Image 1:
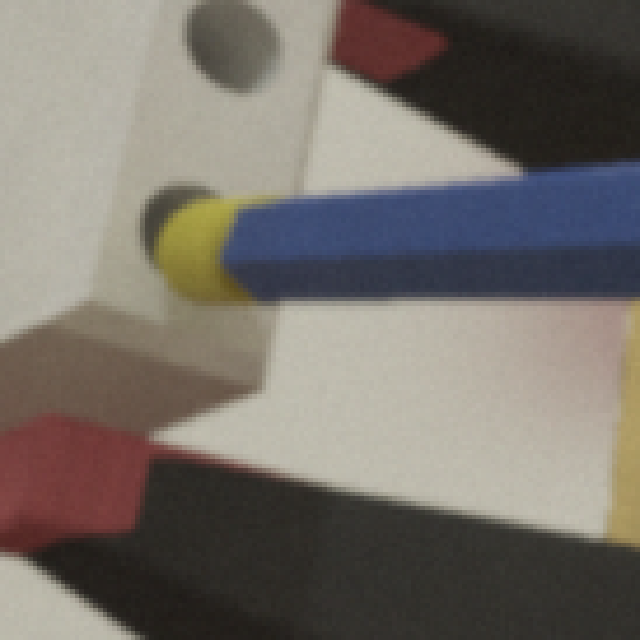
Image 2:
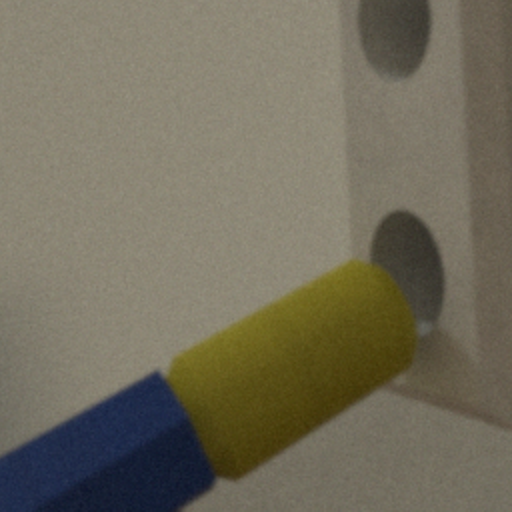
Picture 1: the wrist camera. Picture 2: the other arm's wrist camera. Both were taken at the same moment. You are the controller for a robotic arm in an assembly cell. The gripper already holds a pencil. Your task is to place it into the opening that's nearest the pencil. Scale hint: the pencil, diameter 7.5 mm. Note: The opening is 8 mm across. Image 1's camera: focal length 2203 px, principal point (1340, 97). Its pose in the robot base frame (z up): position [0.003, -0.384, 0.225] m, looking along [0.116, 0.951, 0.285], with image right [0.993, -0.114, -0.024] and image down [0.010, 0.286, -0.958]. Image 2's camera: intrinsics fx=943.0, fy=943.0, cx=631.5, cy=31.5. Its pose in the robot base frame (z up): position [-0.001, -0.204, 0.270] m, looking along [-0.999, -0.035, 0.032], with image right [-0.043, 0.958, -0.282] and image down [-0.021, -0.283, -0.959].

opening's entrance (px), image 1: (193, 235)
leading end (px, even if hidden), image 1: (209, 253)
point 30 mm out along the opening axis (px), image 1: (474, 105)
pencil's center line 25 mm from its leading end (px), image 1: (350, 245)
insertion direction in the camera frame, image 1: [-0.84, 0.31, 0.45]
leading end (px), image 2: (393, 305)
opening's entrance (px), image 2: (405, 273)
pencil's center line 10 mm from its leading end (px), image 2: (233, 401)
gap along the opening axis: 1 mm
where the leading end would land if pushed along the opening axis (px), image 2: (412, 300)
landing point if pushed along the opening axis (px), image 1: (197, 259)

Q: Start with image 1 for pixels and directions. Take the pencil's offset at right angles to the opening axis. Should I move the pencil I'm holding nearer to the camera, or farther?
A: I should move it farther.

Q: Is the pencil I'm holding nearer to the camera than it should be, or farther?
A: It's nearer than it should be.

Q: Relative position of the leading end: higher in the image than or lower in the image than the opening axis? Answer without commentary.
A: lower

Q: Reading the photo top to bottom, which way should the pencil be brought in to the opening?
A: Toward the top

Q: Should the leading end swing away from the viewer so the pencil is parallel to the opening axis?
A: no

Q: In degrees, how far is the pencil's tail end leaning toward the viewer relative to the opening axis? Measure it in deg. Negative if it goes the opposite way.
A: 20

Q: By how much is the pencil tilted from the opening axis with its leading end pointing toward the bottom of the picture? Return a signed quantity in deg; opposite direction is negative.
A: -7

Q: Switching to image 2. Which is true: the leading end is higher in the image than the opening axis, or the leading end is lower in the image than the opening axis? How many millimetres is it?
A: 2 mm lower

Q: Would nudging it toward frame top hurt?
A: No
